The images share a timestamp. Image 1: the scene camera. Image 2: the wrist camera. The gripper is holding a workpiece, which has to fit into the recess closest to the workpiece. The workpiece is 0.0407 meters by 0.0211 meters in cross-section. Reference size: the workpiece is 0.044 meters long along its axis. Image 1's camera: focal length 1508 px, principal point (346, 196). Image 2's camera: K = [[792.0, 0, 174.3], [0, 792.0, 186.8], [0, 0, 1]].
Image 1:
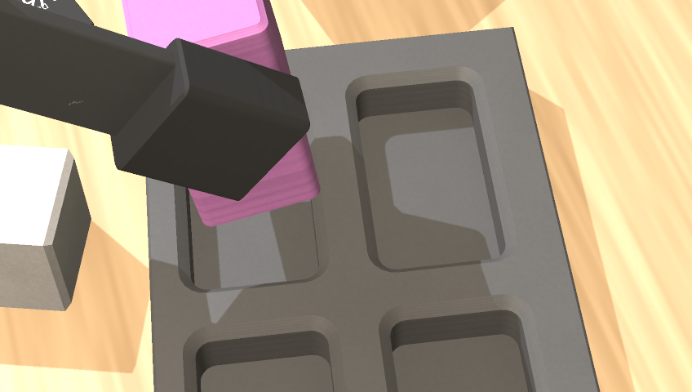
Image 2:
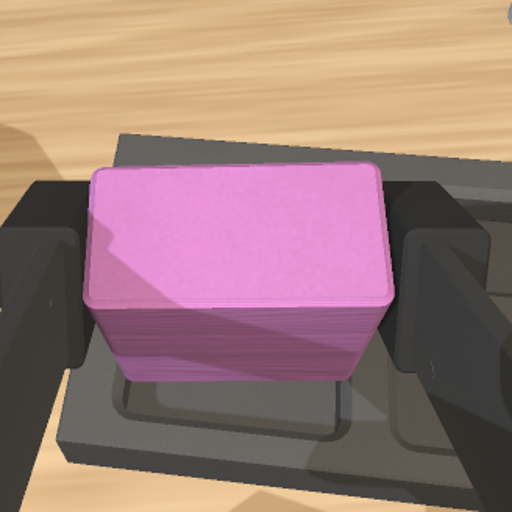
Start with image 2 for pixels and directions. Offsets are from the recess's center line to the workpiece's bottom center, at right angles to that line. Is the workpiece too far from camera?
Yes

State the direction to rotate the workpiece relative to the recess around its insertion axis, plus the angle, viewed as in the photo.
clockwise, 6°

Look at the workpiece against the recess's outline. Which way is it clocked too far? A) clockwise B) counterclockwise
B

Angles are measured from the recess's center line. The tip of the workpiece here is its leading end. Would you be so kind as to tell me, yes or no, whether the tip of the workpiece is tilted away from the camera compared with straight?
Yes

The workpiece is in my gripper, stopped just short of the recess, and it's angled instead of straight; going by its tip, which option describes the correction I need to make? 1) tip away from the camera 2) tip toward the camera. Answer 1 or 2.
2
